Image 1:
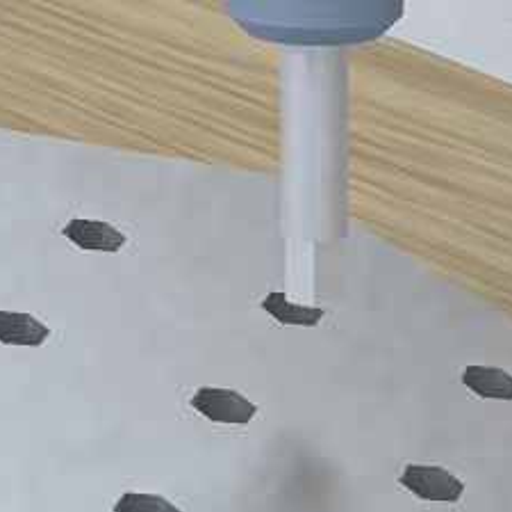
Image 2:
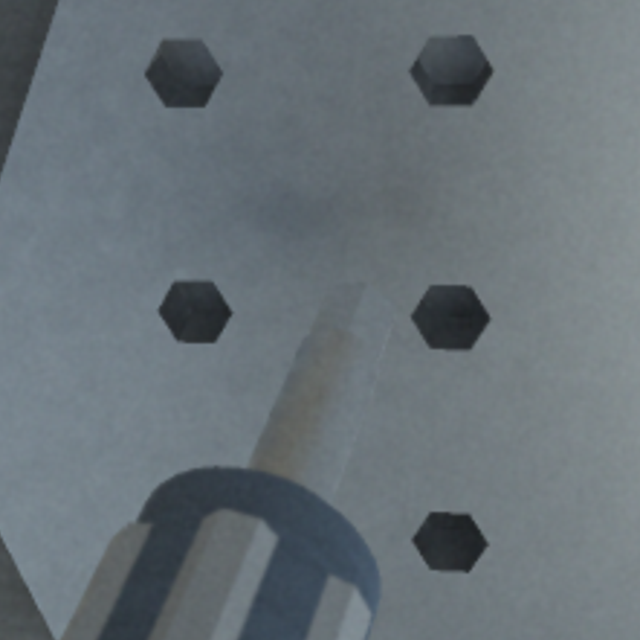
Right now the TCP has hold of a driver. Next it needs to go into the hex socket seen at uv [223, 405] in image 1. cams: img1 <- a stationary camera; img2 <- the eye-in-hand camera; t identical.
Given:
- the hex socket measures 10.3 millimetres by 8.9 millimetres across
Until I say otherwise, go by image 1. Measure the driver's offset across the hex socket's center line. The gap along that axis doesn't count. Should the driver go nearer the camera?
Yes

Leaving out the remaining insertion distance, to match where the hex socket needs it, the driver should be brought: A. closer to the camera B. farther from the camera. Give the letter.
A

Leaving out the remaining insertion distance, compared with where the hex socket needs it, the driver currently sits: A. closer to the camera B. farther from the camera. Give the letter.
B

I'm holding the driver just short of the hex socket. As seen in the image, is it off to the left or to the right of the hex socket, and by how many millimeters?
To the right, 9.1 mm

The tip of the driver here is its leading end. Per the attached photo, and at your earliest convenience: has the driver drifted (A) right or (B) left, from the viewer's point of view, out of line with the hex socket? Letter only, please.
A

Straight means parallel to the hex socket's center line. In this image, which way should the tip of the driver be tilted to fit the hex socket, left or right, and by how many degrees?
Left, 14 degrees

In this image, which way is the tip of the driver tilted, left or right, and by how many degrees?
Right, 14 degrees

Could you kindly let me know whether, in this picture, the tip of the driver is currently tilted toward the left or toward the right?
The tip is tilted toward the right.

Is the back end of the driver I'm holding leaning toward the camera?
No.

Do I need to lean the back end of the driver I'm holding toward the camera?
Yes.

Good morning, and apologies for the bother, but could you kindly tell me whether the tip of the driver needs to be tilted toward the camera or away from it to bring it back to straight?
Away
